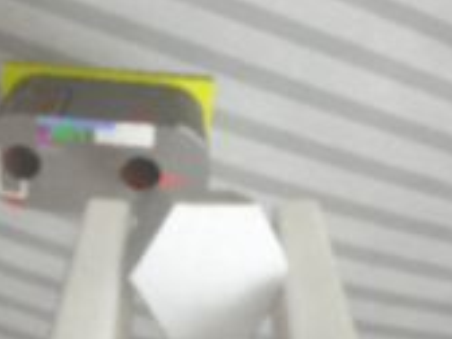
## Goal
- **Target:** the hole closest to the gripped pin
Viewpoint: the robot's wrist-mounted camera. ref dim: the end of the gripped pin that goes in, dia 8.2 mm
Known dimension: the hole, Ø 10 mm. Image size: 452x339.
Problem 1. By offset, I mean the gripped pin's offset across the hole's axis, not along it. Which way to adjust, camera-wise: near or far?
Near.
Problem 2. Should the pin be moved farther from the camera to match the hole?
No
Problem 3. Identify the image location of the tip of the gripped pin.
[150, 206]
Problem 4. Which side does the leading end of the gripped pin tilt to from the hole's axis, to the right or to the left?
Left
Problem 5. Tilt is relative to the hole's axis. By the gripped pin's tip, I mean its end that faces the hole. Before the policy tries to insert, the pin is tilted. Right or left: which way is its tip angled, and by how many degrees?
Left, 8.6 degrees
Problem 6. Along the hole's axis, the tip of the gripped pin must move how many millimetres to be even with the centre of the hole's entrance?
12 mm
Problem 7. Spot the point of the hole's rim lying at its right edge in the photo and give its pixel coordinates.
[161, 175]
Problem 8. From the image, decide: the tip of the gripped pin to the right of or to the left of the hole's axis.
Right
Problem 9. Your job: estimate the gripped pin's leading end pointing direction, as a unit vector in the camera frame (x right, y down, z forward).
[-0.23, 0.14, 0.96]
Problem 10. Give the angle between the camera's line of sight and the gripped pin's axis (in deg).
12.8 degrees
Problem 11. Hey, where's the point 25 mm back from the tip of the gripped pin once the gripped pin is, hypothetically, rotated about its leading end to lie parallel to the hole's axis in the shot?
[146, 278]
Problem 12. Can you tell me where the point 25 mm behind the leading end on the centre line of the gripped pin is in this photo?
[170, 228]
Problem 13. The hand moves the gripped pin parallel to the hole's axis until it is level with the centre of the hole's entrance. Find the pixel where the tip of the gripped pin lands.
[151, 179]
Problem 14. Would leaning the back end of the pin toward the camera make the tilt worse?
Yes
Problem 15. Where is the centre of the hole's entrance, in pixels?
[140, 174]
